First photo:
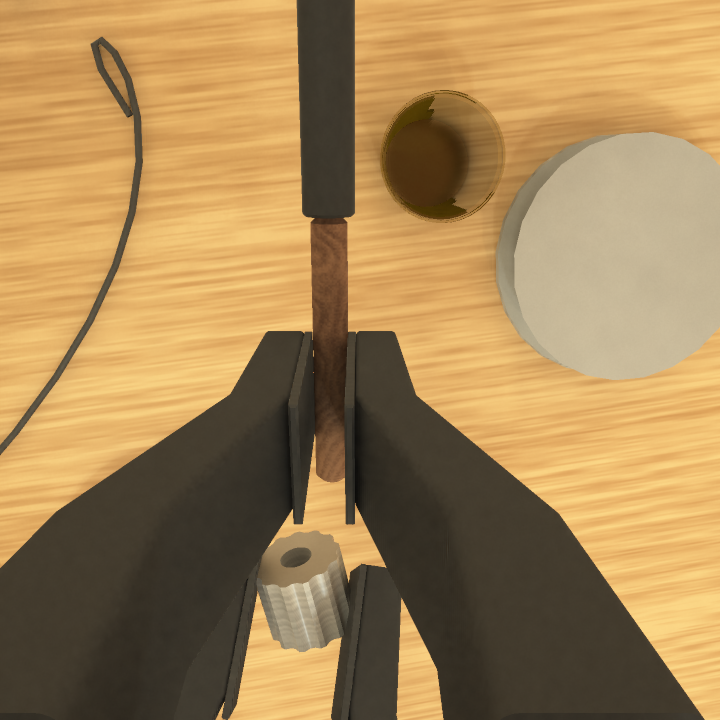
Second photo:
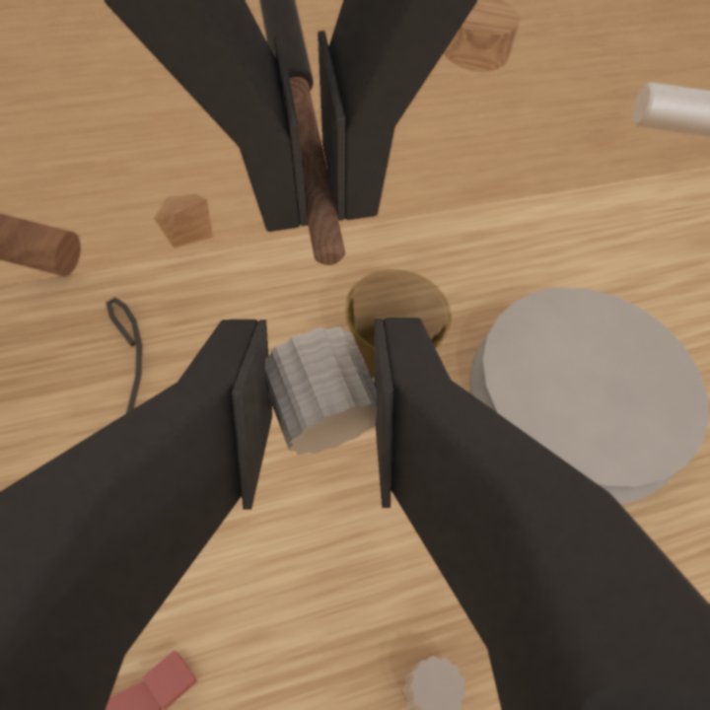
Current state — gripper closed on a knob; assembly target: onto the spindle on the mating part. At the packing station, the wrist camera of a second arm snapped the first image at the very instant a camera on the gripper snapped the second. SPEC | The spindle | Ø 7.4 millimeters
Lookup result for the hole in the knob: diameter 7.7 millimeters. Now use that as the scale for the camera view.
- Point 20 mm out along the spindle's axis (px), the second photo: (346, 334)
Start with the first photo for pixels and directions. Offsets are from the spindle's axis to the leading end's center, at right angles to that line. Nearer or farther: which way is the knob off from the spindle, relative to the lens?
Farther
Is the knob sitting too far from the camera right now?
Yes
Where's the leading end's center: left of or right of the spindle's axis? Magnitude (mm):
Left, 8.9 mm
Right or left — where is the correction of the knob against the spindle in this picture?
Right
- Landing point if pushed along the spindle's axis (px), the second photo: (291, 269)
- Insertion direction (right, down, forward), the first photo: [0.00, -0.95, -0.30]
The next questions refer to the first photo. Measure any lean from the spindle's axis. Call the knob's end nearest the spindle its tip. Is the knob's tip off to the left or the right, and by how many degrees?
The left, 11.7°
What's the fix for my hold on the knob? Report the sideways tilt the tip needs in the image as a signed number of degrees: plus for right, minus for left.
11.7°
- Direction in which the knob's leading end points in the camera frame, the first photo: [-0.20, -0.93, -0.31]
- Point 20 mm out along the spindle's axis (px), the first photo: (333, 553)
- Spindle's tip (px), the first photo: (332, 477)
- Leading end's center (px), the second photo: (306, 355)
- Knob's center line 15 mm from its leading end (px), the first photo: (310, 608)
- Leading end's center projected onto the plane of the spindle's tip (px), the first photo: (292, 473)
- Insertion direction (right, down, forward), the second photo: [-0.19, -0.88, 0.44]
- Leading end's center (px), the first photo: (295, 557)
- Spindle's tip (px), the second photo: (330, 259)
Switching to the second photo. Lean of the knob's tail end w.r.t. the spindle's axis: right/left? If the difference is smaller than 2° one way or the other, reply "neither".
Right
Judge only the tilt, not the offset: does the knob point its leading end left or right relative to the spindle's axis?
Left
